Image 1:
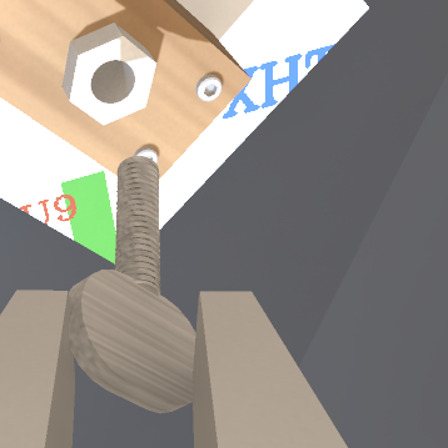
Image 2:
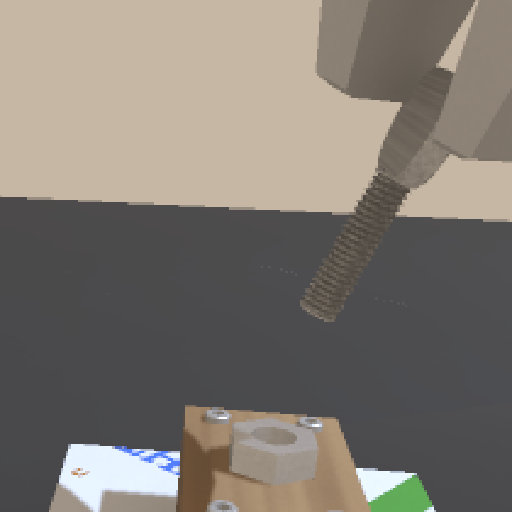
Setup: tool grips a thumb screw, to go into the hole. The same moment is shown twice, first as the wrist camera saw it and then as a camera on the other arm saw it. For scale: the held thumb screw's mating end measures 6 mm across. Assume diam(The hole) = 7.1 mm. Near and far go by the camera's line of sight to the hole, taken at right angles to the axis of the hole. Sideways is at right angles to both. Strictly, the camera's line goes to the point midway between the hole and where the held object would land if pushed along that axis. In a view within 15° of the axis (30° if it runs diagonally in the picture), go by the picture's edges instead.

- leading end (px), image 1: [138, 169]
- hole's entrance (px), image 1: [113, 82]
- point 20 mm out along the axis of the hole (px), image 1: [151, 147]
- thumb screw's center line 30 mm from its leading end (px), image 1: [136, 350]
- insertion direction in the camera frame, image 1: [-0.27, -0.67, 0.69]
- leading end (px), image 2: [316, 312]
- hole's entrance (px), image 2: [274, 435]
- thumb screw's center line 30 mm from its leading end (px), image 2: [428, 120]
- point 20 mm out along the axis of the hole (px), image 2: [291, 308]
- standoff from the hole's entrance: 19 mm
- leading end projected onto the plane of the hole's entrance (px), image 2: [298, 434]
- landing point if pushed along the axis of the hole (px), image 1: [102, 105]
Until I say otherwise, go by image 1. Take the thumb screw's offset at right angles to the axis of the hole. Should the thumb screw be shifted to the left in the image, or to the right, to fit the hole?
It should be shifted to the right.
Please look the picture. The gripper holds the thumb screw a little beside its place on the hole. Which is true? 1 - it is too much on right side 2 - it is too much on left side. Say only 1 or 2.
2
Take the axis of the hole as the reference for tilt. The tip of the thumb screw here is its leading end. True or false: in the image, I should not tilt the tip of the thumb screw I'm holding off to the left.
False
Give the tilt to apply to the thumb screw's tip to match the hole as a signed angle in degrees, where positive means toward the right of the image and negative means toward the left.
-21°
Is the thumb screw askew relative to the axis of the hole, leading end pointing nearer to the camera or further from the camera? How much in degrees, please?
nearer, 5°
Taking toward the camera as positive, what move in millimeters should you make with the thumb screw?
2 mm
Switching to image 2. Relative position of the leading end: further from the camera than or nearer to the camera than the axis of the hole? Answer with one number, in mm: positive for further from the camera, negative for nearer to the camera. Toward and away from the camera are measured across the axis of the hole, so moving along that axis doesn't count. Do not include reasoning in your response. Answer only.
2
